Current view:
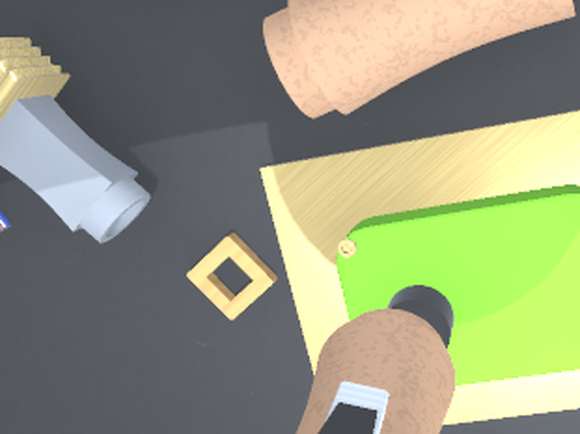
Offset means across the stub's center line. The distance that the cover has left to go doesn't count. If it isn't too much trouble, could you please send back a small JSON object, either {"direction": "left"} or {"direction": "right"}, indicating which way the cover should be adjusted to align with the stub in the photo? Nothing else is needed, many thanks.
{"direction": "right"}
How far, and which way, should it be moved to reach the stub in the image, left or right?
4.0 mm right
